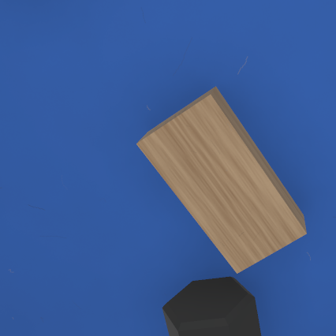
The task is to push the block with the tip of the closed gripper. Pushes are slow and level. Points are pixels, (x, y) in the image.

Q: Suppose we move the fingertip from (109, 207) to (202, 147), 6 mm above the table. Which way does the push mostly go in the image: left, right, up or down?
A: right

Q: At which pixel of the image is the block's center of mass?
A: (226, 182)

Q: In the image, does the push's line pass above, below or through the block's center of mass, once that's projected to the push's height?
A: Above it

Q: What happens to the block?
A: It slides, and turns clockwise by about 30° (seen from above).
